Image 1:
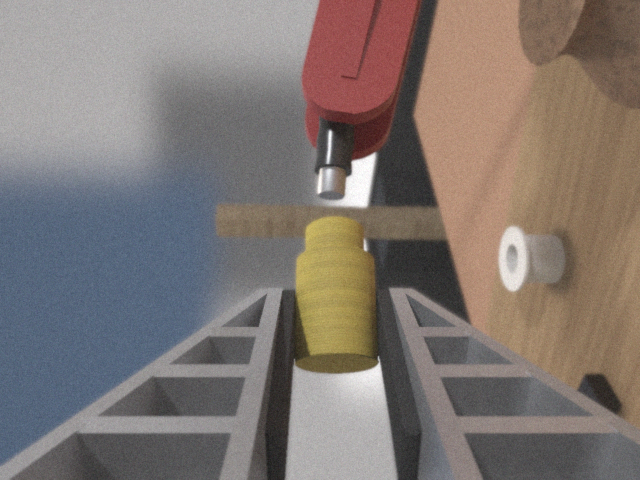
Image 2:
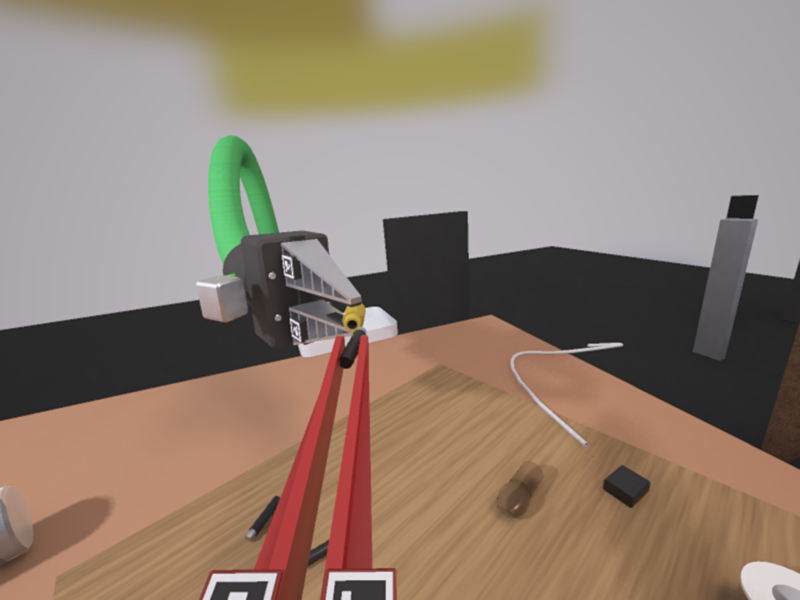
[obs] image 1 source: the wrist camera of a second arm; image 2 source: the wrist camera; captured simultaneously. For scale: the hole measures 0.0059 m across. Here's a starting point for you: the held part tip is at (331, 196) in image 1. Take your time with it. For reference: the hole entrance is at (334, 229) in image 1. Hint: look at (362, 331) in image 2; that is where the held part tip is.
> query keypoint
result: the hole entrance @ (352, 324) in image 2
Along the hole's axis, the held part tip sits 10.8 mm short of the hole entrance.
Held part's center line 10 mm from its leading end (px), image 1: (334, 149)
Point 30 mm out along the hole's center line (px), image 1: (333, 96)
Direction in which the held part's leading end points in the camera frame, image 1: [-0.08, 0.96, -0.26]
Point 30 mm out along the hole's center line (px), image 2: (346, 347)
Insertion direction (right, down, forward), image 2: [-0.04, -0.31, 0.95]
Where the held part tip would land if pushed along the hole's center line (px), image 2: (363, 323)
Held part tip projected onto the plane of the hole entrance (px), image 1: (331, 245)
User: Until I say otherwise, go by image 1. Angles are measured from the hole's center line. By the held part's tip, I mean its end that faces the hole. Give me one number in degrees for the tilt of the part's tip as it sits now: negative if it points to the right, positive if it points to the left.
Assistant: +5°
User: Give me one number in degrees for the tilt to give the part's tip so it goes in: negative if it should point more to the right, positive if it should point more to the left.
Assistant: -5°
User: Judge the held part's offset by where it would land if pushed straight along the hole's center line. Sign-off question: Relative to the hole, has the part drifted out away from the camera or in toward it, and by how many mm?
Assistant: Out away from the camera, 6.7 mm
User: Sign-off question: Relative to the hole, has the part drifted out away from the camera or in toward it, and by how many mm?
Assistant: Out away from the camera, 6.7 mm
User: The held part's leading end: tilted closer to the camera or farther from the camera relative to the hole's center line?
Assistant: Farther
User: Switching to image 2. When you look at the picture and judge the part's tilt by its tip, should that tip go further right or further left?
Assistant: The tip should go further left.
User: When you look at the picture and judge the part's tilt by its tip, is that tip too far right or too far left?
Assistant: The tip is too far right.
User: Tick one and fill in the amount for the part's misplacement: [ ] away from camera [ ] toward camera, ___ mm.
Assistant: Toward camera, 2.0 mm
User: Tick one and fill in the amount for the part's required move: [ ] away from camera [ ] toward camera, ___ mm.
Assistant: Away from camera, 2.0 mm
